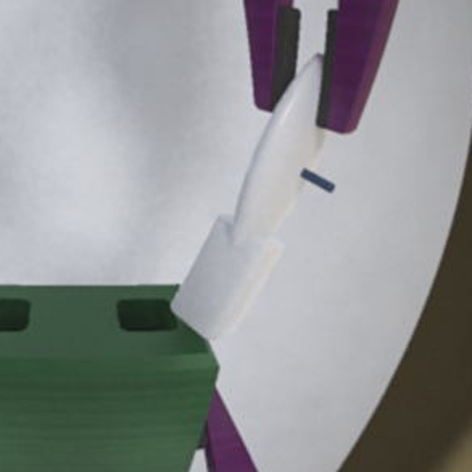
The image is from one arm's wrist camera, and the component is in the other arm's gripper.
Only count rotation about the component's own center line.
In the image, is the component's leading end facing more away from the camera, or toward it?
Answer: Away
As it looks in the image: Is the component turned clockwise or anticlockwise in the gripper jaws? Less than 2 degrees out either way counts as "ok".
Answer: Anticlockwise
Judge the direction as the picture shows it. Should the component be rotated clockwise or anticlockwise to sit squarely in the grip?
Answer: Clockwise
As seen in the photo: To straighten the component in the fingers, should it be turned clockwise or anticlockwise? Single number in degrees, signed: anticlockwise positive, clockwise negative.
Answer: -13
